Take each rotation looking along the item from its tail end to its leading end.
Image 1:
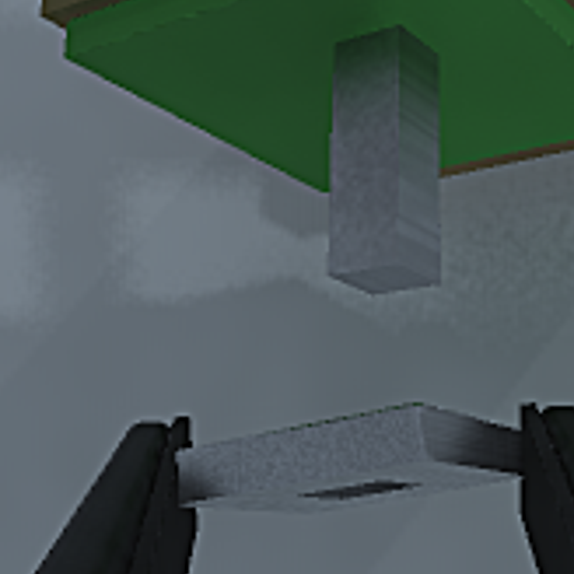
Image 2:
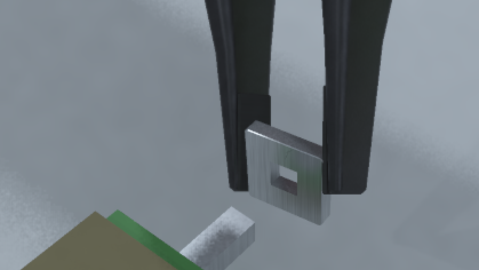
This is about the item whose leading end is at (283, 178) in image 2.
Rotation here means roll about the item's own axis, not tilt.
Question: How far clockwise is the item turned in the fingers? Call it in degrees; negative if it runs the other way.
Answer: -27
